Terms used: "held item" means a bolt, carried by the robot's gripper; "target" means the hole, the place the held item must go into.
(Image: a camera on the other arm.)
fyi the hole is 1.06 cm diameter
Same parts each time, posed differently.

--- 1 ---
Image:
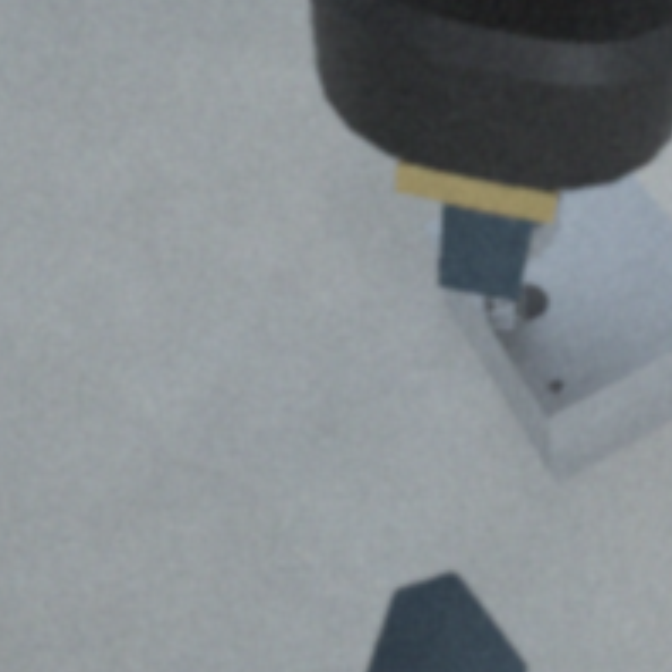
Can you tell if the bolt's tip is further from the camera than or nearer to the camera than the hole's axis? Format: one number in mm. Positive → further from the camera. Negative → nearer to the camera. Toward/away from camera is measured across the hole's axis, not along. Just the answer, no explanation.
-3.8

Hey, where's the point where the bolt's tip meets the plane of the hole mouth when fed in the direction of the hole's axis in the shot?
x=504, y=319

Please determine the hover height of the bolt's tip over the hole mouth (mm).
2.9 mm

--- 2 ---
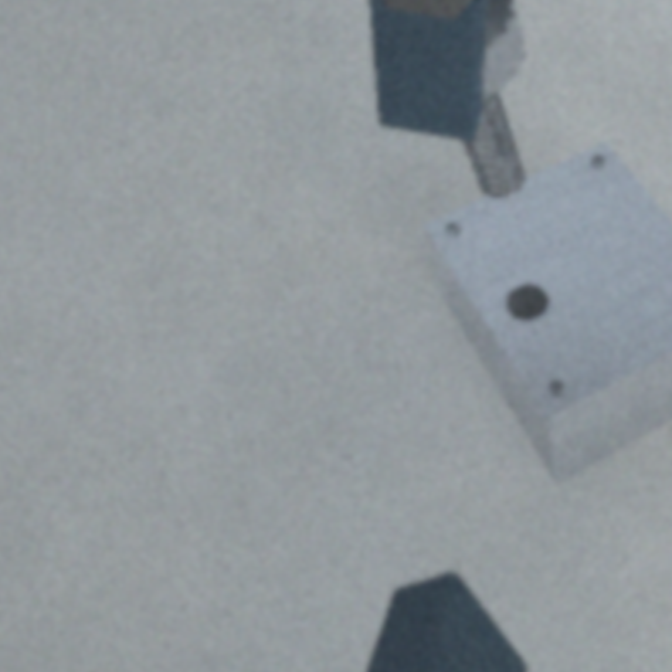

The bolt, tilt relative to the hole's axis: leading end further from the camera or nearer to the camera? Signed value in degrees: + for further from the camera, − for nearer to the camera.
1

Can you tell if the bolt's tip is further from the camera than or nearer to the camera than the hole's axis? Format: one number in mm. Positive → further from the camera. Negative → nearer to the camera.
1.2

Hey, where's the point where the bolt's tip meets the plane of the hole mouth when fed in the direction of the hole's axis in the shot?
x=521, y=298

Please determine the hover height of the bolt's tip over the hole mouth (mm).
42.9 mm

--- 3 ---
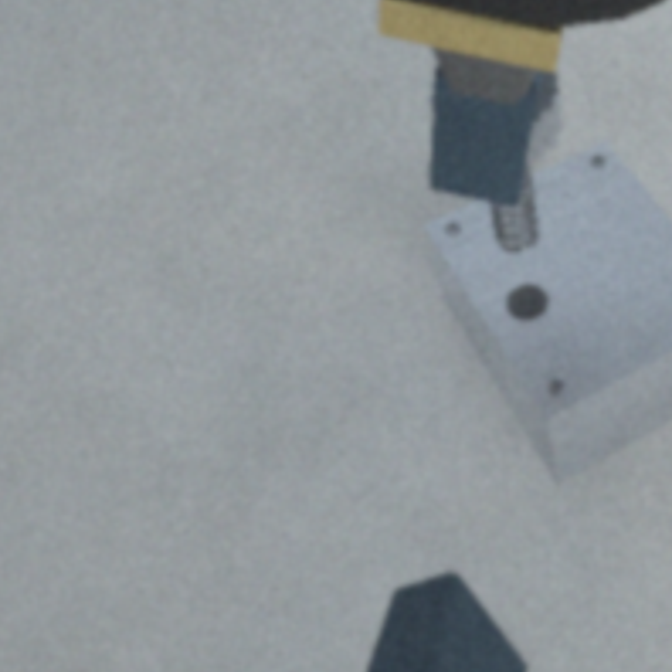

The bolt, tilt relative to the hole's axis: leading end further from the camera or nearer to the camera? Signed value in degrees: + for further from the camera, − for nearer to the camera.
0

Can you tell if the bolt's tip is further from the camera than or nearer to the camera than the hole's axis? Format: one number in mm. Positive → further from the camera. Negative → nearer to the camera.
0.0

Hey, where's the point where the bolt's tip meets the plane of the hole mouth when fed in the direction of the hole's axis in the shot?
x=527, y=302

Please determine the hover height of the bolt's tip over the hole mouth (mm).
25.5 mm

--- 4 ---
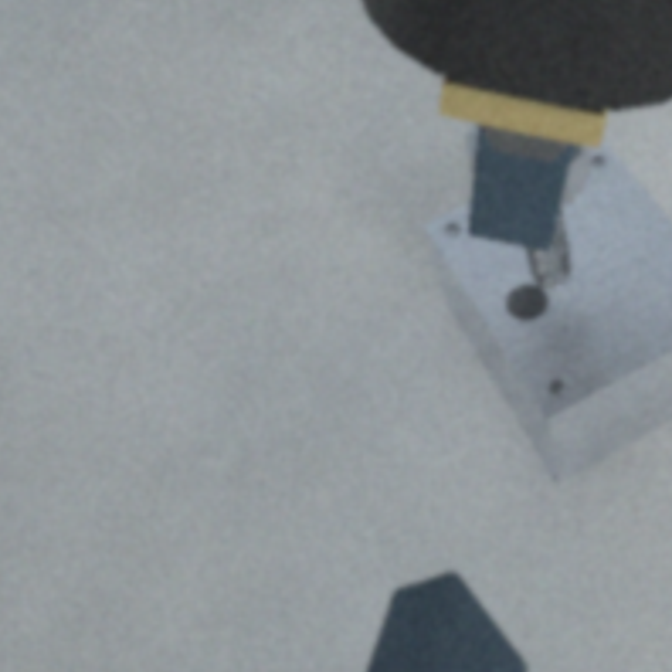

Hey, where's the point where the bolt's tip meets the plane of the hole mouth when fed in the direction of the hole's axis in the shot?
x=554, y=300

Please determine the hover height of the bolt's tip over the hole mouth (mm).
11.4 mm

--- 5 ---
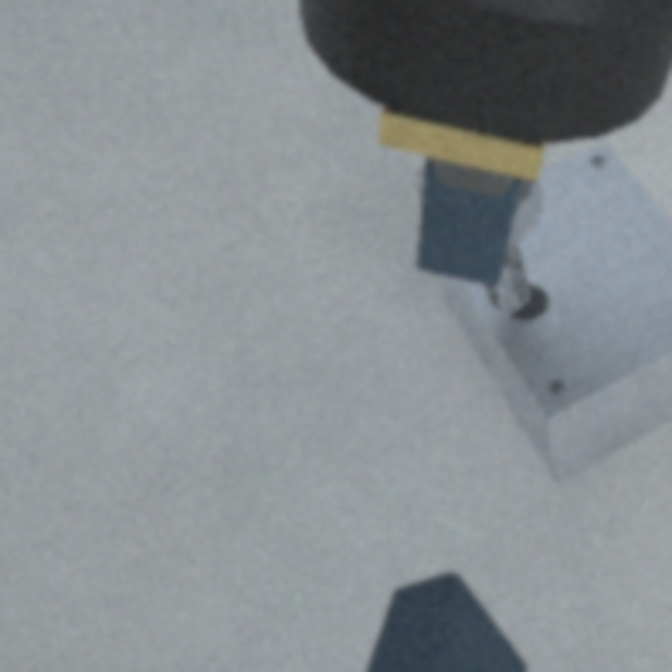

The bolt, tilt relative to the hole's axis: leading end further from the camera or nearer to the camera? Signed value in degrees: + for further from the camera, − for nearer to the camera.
3

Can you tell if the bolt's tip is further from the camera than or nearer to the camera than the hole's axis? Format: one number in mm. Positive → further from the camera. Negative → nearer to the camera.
-1.8

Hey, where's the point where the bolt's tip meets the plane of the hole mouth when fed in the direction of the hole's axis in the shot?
x=511, y=310

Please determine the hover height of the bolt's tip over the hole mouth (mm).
6.9 mm

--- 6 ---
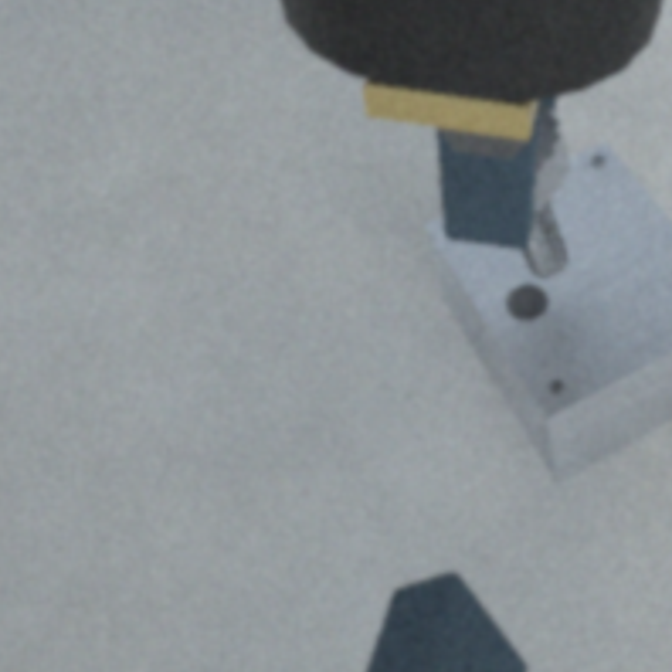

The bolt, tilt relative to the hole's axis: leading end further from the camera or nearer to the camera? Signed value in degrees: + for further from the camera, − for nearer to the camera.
3

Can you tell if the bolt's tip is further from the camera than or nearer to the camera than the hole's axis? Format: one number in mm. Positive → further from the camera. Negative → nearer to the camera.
1.7

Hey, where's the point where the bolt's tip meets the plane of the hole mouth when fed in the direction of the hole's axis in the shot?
x=552, y=292

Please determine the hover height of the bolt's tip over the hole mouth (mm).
12.8 mm

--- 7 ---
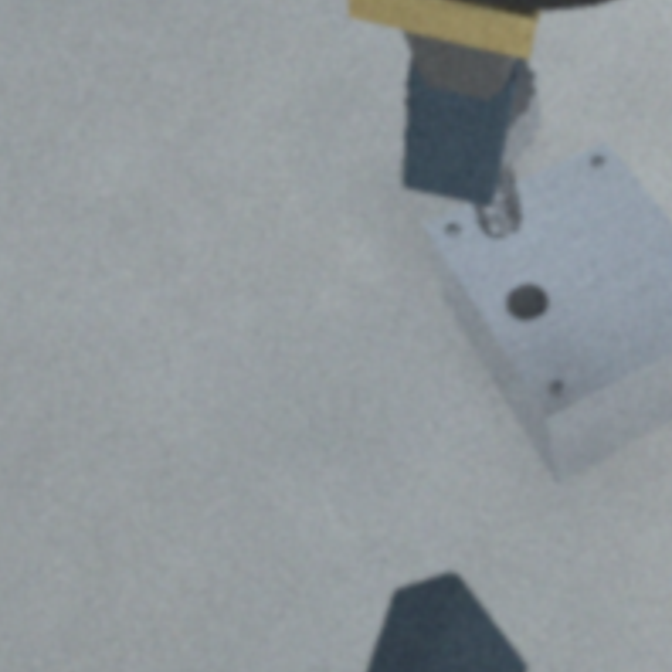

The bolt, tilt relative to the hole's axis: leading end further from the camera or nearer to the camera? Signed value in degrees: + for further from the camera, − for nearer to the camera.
6

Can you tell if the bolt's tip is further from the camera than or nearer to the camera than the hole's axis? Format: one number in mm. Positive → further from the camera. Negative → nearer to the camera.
2.2

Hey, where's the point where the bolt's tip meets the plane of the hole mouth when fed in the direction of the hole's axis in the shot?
x=513, y=296

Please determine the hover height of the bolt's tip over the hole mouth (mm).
29.1 mm

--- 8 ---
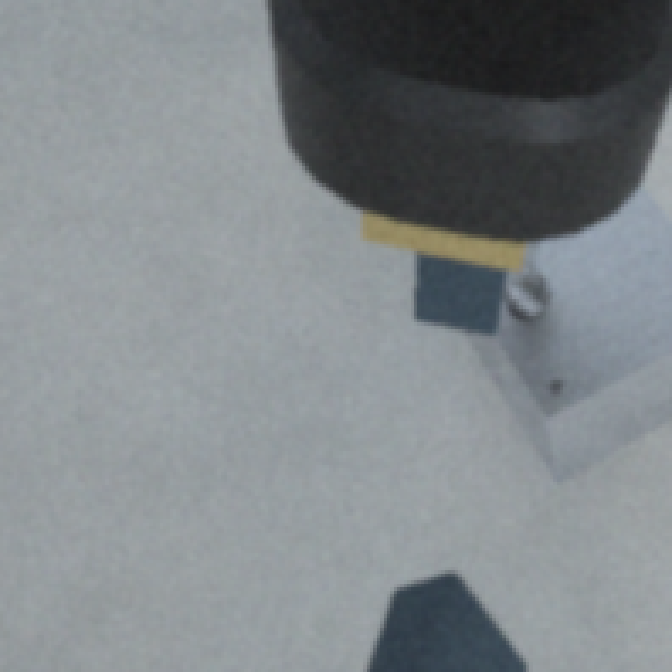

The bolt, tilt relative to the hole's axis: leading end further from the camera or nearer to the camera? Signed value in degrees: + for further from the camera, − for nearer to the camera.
14

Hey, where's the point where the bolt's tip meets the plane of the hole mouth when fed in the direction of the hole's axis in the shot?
x=534, y=301

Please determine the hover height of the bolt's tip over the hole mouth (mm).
2.2 mm
